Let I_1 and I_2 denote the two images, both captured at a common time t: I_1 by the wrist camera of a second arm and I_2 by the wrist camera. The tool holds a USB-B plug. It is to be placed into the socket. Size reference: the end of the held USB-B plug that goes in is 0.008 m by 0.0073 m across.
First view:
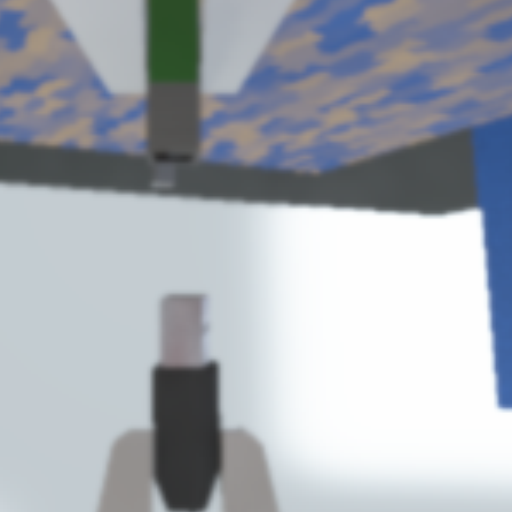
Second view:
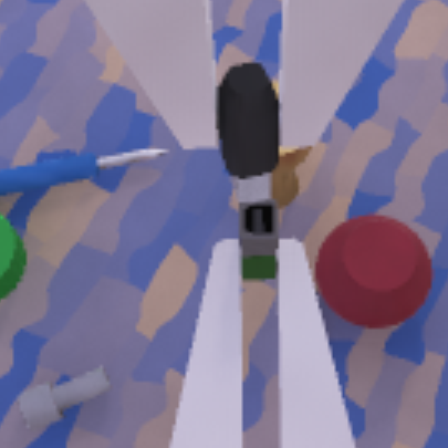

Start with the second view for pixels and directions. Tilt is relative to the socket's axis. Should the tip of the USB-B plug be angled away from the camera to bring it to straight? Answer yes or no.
yes
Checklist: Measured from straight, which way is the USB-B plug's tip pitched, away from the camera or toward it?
The tip is pitched 9.7° toward the camera.
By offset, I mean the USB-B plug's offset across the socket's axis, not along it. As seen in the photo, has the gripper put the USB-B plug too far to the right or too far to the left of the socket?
It has put it too far to the left.
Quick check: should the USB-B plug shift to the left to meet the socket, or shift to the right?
It should shift to the right.
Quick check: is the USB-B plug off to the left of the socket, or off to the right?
It's off to the left.
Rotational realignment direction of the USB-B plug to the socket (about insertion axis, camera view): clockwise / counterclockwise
clockwise
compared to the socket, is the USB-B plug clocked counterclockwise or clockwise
counterclockwise
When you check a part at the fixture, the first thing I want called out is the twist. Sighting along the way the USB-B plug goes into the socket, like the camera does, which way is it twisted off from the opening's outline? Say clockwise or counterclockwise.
counterclockwise
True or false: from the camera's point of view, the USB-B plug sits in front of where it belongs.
True
